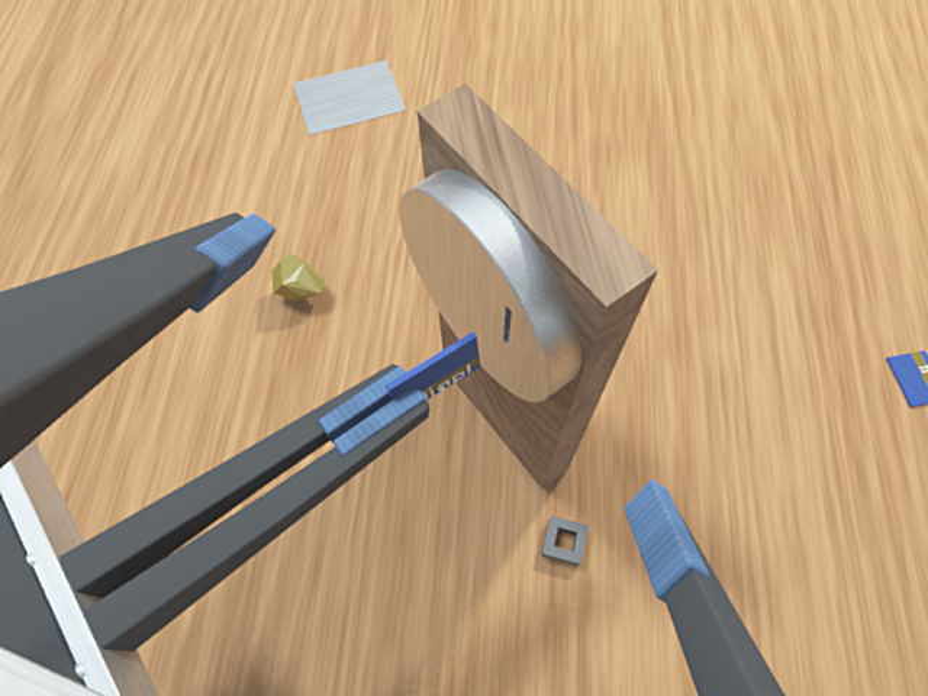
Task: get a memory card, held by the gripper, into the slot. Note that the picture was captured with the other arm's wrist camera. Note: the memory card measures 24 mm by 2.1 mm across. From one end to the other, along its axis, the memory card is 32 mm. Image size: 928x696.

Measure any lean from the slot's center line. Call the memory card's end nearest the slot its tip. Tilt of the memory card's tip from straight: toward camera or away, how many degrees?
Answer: Toward, 4.7°
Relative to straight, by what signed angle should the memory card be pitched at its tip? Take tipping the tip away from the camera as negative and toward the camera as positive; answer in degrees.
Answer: -4.7°
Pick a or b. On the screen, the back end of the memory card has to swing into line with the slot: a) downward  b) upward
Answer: a
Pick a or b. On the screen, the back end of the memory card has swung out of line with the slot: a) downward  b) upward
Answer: b
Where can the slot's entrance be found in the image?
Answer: (507, 326)
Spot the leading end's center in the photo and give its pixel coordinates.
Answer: (477, 349)
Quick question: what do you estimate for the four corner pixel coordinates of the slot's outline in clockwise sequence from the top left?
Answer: (505, 305), (511, 311), (508, 346), (503, 340)
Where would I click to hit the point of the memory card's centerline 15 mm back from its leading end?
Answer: (438, 373)
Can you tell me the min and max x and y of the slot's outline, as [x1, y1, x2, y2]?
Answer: [503, 305, 511, 346]
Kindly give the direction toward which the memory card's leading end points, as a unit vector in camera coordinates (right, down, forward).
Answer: [0.84, -0.52, 0.17]
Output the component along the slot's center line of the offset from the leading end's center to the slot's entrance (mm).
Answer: 12
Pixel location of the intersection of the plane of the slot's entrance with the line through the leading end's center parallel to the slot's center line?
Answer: (506, 329)
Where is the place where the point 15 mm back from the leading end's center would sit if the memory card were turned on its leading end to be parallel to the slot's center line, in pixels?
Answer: (440, 375)
